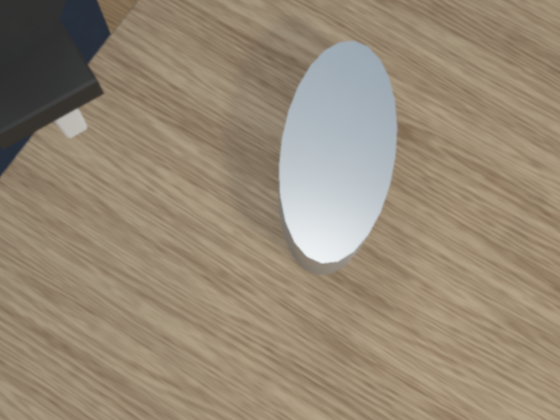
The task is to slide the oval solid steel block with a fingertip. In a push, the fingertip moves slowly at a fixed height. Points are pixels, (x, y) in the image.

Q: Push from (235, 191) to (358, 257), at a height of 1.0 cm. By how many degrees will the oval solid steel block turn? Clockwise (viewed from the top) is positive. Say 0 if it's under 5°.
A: -31
